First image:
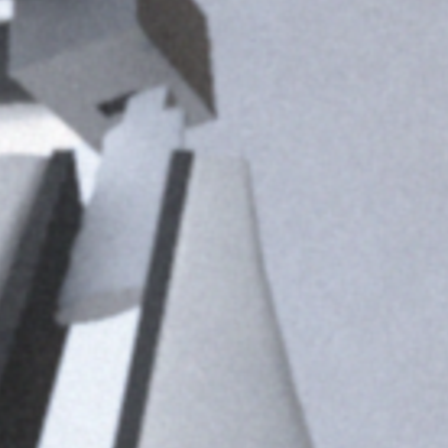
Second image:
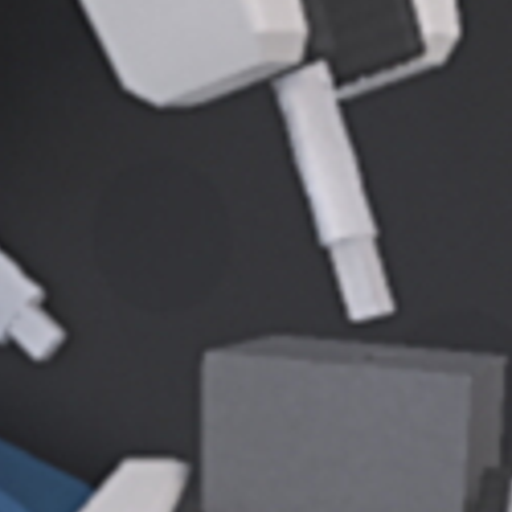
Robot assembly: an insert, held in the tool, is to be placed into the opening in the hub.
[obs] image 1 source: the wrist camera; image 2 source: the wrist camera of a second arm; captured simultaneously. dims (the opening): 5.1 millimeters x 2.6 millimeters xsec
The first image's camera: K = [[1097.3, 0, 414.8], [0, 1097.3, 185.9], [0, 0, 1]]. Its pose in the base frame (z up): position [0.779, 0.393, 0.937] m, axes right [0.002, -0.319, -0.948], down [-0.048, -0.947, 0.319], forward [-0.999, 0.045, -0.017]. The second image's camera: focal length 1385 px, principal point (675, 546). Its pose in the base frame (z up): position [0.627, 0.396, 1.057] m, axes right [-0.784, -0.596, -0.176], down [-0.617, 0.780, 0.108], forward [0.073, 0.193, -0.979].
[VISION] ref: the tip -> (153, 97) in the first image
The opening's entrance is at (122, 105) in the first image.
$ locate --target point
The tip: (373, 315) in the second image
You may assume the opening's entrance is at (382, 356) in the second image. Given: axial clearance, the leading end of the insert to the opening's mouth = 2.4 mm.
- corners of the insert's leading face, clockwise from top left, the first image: (130, 97), (168, 83), (177, 98), (139, 111)
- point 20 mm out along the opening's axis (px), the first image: (127, 260)
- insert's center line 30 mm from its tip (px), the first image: (107, 290)
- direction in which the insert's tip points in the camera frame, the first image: [-0.06, -0.61, 0.79]
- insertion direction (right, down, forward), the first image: [-0.18, -0.81, 0.55]
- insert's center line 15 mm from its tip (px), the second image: (311, 111)
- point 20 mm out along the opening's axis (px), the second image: (393, 62)
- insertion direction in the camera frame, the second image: [-0.09, 0.97, 0.23]
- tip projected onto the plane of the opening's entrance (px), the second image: (372, 348)
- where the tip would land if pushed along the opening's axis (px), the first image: (152, 80)

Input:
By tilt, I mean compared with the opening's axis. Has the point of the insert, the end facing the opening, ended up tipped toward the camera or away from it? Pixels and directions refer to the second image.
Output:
Toward the camera

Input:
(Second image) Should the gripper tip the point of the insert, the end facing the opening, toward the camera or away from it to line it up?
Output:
Away from it

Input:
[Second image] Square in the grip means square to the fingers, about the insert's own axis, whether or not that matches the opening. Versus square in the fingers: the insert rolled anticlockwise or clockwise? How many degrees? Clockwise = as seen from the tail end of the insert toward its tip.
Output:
anticlockwise, 24 degrees

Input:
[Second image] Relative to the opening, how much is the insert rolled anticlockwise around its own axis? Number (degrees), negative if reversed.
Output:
0

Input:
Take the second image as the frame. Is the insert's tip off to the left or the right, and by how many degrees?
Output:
The right, 19°

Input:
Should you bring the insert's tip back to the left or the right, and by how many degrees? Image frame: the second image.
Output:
The left, 19°

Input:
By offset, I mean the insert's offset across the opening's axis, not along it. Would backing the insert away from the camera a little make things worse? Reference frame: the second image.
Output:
Yes

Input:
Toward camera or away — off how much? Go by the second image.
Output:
5.1 mm away from the camera.

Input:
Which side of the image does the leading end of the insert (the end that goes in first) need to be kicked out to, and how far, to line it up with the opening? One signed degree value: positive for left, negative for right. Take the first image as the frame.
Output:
9°

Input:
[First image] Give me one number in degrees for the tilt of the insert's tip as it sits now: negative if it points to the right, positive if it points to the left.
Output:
-9°

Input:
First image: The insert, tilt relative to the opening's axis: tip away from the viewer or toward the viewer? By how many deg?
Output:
away, 17 degrees

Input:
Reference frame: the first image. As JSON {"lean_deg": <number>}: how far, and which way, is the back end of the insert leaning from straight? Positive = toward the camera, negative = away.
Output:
{"lean_deg": 17}
